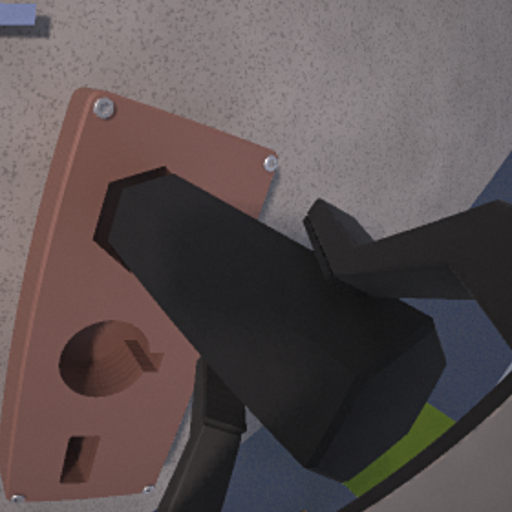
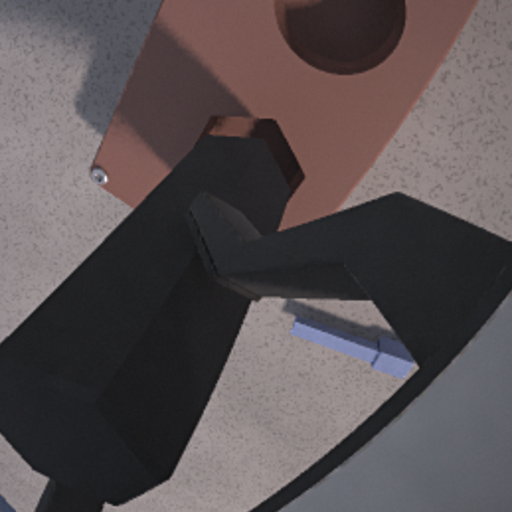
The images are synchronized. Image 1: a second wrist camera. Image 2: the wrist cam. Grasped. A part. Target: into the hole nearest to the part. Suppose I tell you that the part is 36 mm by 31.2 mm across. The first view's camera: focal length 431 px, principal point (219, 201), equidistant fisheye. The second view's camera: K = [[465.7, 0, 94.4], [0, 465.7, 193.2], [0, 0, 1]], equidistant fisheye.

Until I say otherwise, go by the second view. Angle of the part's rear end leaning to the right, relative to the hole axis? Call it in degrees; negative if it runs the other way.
0
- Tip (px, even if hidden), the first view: (155, 222)
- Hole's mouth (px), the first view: (147, 221)
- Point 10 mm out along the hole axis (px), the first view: (157, 230)
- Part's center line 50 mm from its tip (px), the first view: (233, 288)
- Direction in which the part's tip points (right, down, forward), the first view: [-0.50, -0.28, 0.82]
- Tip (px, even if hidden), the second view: (235, 182)
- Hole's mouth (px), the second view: (243, 170)
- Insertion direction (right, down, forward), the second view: [0.49, -0.41, 0.77]
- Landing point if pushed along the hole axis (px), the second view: (240, 174)
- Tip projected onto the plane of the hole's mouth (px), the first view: (148, 216)
